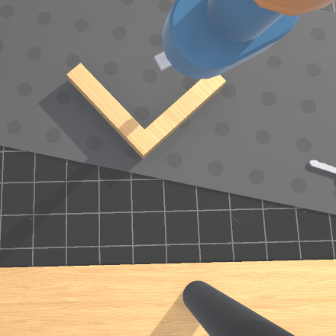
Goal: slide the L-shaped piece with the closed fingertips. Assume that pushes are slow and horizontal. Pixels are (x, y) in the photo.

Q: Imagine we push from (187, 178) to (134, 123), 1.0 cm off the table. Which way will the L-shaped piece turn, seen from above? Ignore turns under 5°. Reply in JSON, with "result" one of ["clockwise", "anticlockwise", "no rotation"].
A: {"result": "clockwise"}
